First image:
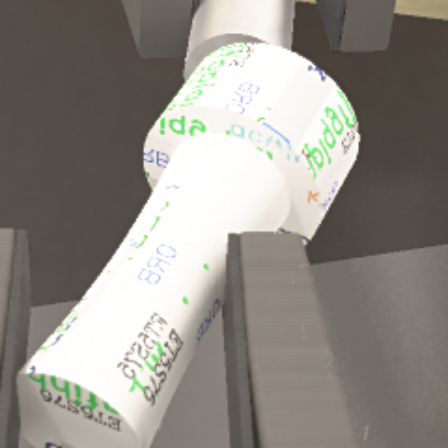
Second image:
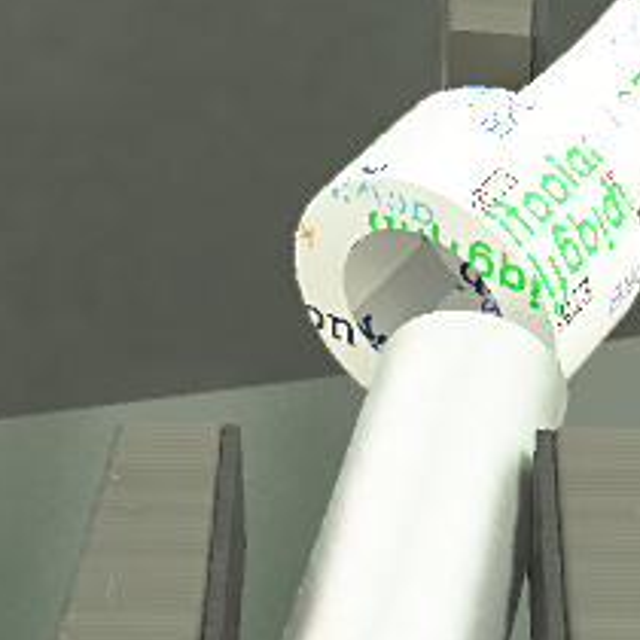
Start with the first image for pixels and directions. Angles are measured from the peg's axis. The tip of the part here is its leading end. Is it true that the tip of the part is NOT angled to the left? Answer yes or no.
yes

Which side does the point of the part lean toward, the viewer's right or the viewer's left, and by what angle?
The viewer's right, 19.2°

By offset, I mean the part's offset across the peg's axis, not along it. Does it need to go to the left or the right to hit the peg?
left

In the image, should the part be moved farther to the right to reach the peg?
No
